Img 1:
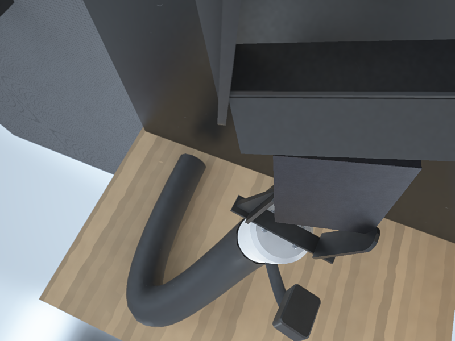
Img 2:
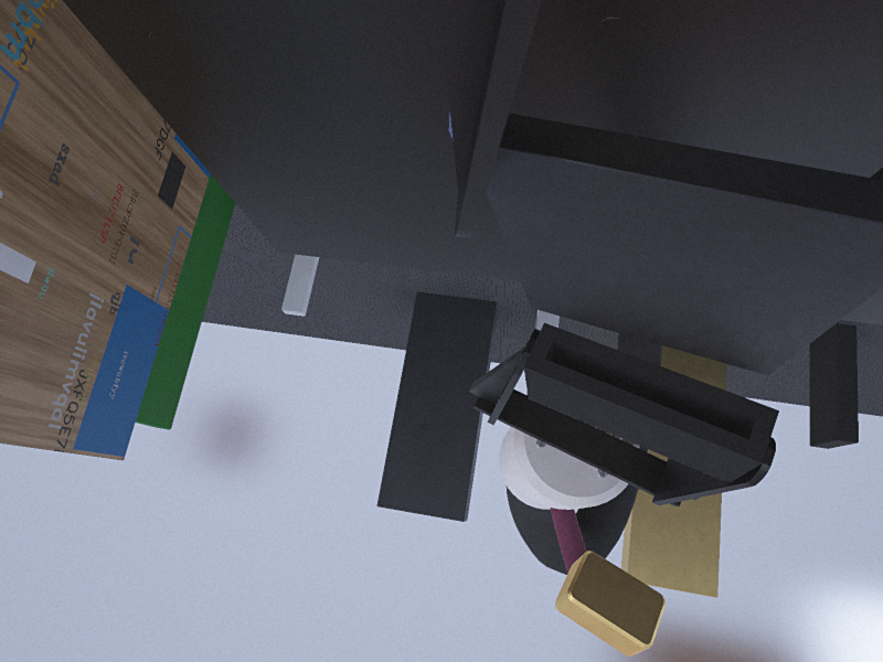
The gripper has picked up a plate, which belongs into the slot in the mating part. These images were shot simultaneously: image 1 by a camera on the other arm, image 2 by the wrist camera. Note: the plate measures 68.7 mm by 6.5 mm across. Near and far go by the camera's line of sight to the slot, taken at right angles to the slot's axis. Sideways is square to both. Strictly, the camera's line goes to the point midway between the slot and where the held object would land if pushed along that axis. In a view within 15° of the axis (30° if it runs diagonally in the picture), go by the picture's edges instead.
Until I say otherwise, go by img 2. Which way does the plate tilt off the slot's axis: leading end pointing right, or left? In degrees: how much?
1° right

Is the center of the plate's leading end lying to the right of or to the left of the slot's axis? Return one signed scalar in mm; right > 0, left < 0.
-6.3

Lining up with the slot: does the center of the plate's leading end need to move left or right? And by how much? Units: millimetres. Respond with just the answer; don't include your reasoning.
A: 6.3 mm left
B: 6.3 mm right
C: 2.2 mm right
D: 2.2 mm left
B

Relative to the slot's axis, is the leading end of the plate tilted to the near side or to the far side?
Far side

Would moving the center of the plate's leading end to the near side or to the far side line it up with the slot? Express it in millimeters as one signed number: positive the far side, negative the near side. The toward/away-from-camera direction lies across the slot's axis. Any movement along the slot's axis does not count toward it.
-5.9

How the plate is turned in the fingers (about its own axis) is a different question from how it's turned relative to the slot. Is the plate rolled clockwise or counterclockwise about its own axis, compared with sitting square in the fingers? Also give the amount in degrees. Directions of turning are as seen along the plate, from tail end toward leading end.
15° clockwise

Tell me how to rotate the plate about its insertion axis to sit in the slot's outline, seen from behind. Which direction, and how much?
Clockwise, 4 degrees

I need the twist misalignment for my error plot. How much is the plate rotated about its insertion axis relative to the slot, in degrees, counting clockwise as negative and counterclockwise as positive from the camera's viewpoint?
4°
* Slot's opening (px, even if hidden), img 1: [345, 135]
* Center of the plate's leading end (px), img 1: [344, 156]
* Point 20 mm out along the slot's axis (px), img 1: [335, 156]
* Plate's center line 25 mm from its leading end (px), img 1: [336, 180]
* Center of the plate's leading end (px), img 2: [645, 329]
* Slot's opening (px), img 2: [645, 387]
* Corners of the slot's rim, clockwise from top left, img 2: [552, 341], [755, 419], [749, 439], [544, 358]
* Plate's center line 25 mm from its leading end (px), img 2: [651, 304]
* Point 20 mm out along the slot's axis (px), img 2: [653, 368]
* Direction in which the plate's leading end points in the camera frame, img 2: [0.25, 0.26, 0.93]
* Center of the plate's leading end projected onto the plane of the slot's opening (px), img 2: [632, 365]
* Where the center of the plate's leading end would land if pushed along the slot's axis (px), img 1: [361, 123]
